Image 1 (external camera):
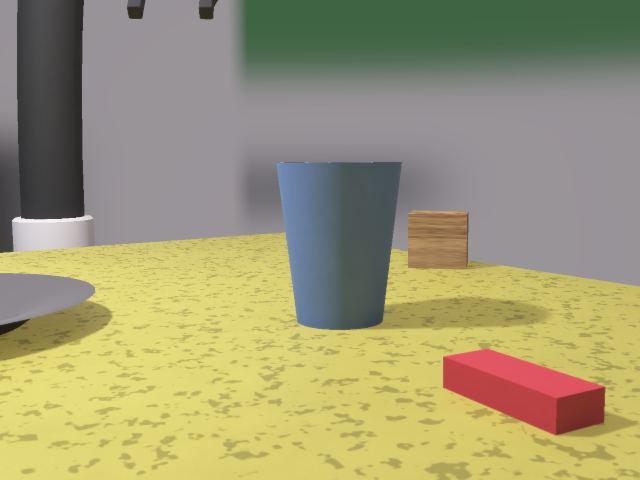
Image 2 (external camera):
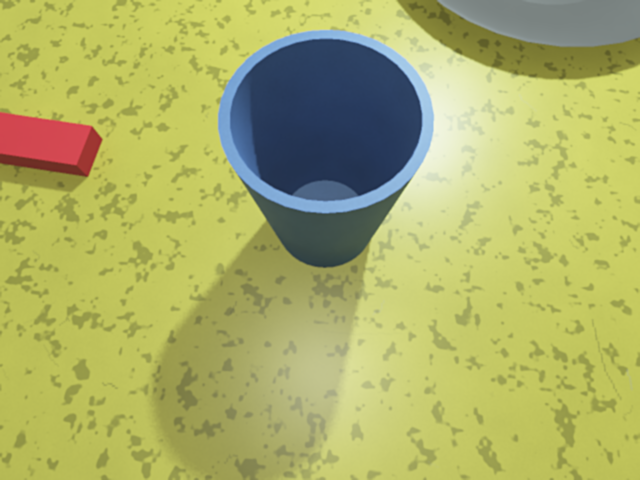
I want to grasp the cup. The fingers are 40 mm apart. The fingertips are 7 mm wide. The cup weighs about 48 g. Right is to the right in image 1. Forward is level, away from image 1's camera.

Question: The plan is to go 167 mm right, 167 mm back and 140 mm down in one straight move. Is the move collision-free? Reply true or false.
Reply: false
